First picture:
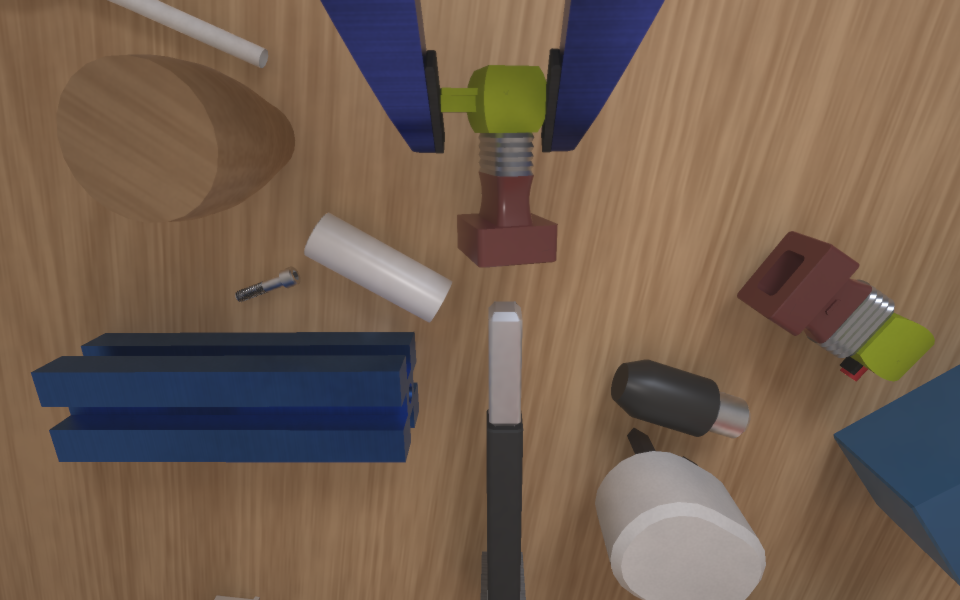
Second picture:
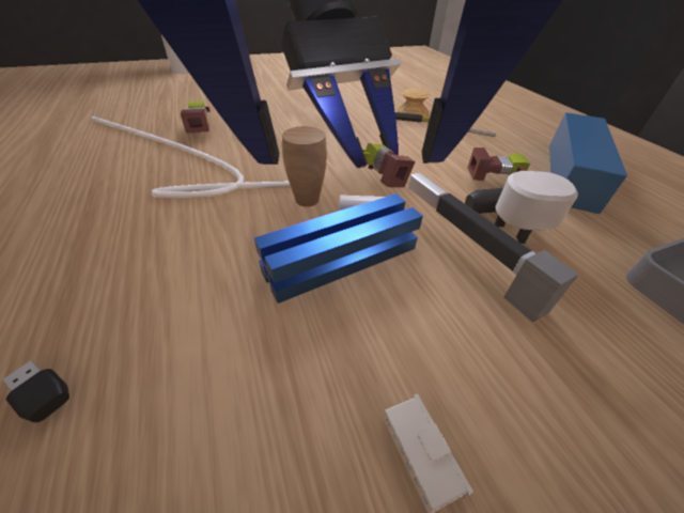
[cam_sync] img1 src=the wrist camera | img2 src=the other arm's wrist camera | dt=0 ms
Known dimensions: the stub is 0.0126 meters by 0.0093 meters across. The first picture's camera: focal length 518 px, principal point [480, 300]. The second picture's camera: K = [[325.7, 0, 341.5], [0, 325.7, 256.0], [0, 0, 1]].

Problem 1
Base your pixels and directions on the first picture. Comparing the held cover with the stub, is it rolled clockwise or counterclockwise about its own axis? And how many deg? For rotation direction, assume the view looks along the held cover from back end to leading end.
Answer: Counterclockwise, 16.8°

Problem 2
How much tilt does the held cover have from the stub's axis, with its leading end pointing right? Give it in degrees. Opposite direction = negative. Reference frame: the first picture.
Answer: 0.0

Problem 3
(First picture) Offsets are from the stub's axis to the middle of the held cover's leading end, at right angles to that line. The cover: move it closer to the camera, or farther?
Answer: Closer

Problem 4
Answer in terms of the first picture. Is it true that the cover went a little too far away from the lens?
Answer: Yes

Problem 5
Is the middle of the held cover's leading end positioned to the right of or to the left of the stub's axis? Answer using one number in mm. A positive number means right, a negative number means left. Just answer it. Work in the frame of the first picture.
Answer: -0.3

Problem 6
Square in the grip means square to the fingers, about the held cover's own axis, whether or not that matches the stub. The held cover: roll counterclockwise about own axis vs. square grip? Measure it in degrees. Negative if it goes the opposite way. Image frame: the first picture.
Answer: 16.8

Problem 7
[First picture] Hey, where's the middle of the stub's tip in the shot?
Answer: [505, 306]

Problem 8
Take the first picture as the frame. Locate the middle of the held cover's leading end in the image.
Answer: [504, 254]

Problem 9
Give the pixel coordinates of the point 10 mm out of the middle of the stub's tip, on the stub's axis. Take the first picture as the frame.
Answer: [505, 271]

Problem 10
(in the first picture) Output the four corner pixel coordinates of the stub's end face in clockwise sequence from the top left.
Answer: [493, 301], [515, 301], [516, 312], [493, 312]

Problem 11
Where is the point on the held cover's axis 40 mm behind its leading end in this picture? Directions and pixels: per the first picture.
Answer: [505, 98]

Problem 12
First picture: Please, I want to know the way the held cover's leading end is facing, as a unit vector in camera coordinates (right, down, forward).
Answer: [0.01, 0.95, 0.31]

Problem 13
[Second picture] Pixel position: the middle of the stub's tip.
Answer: [412, 179]

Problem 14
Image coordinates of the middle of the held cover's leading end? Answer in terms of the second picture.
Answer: [401, 174]

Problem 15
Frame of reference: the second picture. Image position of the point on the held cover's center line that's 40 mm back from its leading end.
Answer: [374, 154]

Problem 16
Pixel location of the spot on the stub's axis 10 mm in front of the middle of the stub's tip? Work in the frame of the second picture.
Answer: [404, 173]

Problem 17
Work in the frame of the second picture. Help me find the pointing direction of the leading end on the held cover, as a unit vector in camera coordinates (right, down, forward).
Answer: [0.49, 0.61, -0.62]

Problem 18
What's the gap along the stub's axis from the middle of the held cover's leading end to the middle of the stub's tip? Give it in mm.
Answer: 14.2 mm

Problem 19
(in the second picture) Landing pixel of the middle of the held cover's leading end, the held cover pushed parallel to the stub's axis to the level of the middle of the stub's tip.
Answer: [411, 182]

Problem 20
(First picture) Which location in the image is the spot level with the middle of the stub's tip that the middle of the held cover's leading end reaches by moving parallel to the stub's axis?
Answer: [504, 303]
